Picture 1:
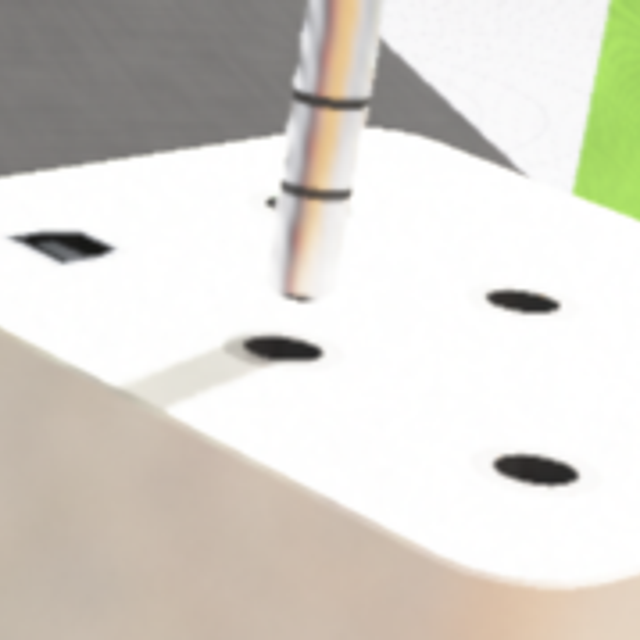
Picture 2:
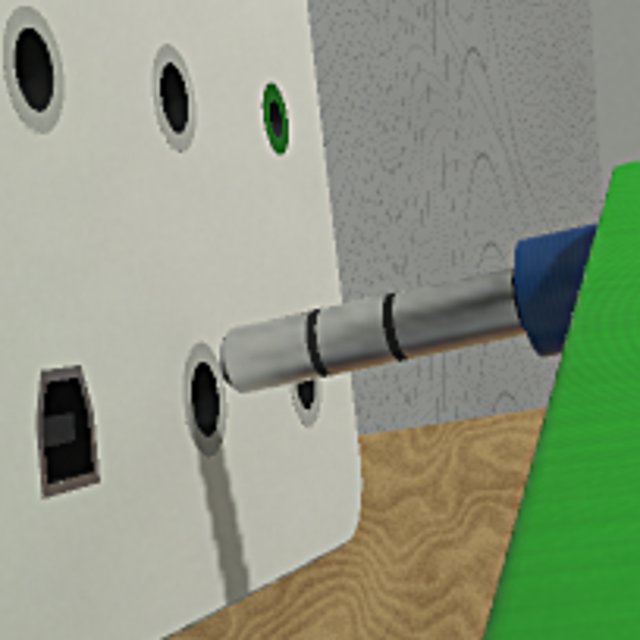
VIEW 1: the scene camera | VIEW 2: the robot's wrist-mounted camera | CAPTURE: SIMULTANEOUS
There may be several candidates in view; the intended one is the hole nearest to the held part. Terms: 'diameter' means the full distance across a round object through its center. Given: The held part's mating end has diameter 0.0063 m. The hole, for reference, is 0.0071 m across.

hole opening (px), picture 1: (283, 349)
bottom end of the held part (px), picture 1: (298, 296)
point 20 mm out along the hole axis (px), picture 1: (318, 116)
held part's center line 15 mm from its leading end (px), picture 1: (327, 120)
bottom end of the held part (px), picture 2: (229, 362)
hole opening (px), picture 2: (205, 399)
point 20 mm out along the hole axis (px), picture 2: (407, 368)
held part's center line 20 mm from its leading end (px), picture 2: (429, 319)
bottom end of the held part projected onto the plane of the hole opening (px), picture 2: (193, 368)
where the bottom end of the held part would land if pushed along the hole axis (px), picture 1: (292, 336)
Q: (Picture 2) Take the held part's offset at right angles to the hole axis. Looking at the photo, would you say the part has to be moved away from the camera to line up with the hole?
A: Yes
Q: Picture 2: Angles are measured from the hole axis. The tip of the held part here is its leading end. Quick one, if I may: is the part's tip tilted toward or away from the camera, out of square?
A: Away
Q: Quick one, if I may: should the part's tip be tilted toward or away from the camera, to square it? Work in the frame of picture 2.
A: Toward
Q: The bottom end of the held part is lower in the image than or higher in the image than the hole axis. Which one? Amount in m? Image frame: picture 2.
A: 0.0030 m higher
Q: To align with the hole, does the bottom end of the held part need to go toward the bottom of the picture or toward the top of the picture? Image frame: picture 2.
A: down
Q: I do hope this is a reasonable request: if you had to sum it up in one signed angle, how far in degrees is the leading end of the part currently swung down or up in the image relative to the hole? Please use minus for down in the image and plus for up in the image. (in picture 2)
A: -3°
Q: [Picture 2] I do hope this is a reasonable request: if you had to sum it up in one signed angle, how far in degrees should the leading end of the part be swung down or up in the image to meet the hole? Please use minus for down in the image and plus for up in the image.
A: +3°
